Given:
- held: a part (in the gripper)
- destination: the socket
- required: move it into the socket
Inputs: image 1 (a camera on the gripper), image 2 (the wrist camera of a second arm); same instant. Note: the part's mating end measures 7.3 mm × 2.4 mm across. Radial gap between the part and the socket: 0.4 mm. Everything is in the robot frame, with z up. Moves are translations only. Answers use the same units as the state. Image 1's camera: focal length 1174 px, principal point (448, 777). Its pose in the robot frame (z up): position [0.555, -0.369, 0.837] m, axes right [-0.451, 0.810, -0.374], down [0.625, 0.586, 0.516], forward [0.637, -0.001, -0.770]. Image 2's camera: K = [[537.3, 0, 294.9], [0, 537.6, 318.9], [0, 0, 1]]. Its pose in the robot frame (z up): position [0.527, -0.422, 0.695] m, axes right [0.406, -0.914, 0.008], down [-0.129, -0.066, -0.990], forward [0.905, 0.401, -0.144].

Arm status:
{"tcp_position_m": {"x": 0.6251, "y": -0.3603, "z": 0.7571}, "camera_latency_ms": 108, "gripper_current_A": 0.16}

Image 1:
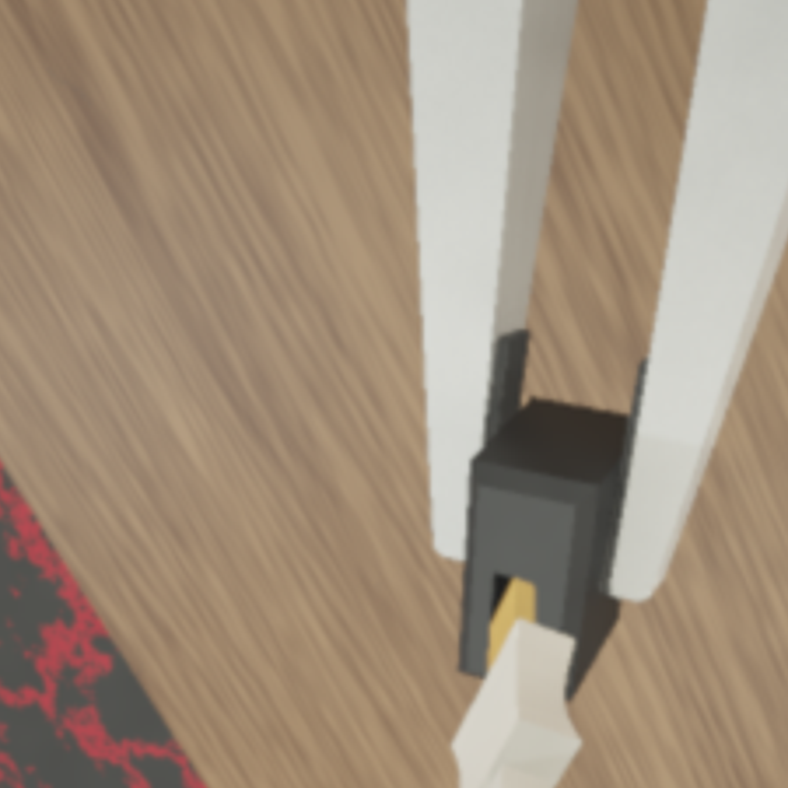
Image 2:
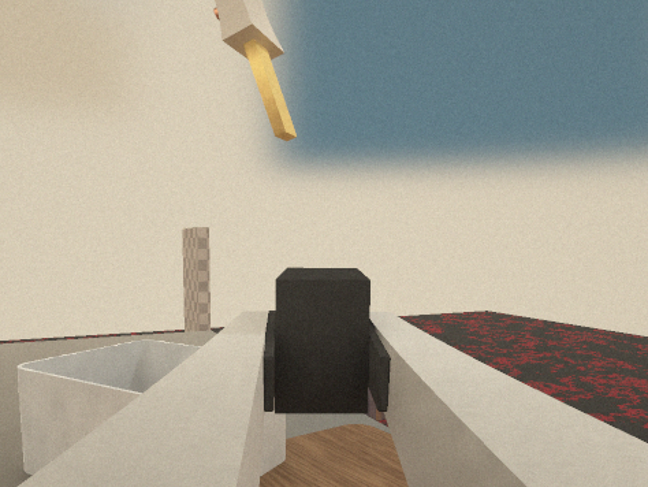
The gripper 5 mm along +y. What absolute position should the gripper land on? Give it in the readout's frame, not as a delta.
{"x": 0.6251, "y": -0.3553, "z": 0.7571}
